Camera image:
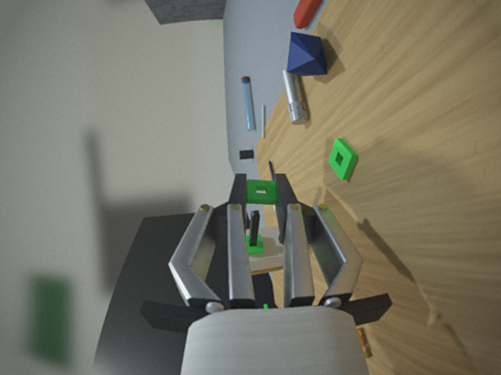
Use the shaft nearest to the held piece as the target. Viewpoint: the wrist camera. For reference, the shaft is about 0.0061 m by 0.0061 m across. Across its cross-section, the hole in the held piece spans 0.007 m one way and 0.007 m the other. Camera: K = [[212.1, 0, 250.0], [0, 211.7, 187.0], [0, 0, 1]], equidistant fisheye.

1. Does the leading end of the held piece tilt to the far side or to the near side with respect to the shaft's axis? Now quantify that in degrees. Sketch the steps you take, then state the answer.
If it were straight, the held piece would be seen about 45° from end-on
It's seen about 46° from end-on
Its rear end leans 46 - 45 = 1° to the far side, so its leading end points to the near side
Answer: 1° to the near side
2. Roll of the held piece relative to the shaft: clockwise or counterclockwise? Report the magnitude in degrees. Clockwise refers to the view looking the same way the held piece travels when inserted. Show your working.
Across its leading end, its midline runs from [246, 193] to [274, 195]
Matched to the shaft, that would run from [246, 195] to [274, 193]
So it's rolled about 11° clockwise
Answer: 11° clockwise
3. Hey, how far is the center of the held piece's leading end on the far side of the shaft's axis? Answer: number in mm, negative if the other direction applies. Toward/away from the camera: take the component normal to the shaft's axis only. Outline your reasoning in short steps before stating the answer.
Leading end at [260, 194], shaft at [255, 212]
Gap along the axis ≈ 22.8 mm
Pushed straight on, it lands at [258, 215]
Its miss has a component of 3.1 px to the near side
Scale that way ≈ 1.02 px/mm
Offset = 3.1 / 1.02 = 3.0 mm
Answer: -3.0
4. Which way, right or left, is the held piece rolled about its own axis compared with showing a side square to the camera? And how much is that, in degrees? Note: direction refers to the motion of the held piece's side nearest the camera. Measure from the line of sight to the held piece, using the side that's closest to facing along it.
9° right
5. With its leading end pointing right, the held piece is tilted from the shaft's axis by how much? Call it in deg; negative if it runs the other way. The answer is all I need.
-2
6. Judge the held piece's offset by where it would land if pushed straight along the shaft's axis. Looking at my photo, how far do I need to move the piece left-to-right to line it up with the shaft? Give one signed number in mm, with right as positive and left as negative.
-2.2 mm
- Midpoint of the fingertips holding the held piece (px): [260, 186]
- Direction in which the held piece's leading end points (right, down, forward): [-0.09, 0.73, 0.68]
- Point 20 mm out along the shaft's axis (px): [257, 193]
